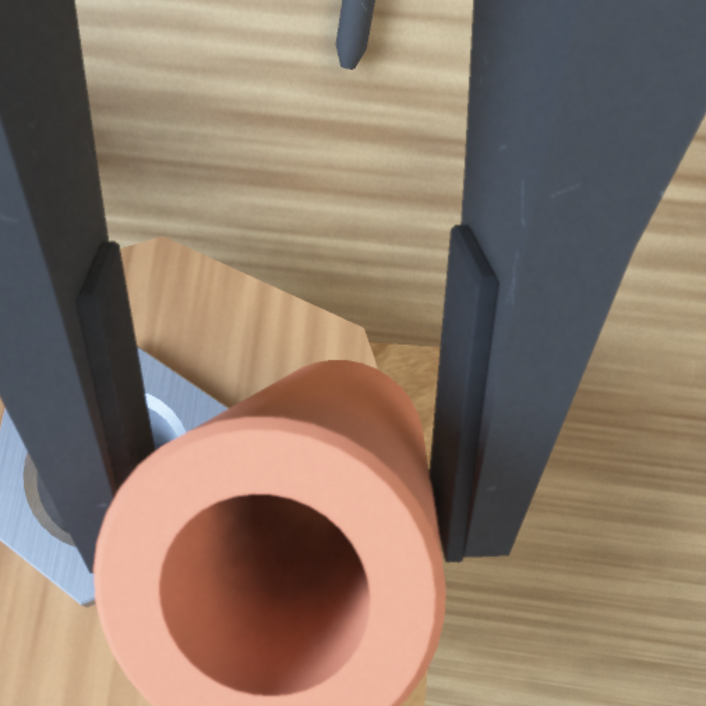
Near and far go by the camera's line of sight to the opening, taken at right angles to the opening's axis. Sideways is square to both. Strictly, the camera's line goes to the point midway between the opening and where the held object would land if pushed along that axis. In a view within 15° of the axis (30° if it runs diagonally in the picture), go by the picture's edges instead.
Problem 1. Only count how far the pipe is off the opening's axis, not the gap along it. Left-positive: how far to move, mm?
39.1 mm
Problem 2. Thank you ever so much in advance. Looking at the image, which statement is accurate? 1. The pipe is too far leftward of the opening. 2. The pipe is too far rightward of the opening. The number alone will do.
2
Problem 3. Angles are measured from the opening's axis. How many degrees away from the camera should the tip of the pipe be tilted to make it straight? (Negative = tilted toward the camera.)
-25°
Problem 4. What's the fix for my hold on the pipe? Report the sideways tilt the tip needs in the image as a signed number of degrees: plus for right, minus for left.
-17°
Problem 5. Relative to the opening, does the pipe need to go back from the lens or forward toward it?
Back from the lens, 25.1 mm.
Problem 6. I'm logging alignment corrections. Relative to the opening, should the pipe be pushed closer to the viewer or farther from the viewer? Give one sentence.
It should be pushed farther from the viewer.
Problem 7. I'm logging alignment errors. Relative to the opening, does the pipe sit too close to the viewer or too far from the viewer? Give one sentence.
It sits too close to the viewer.
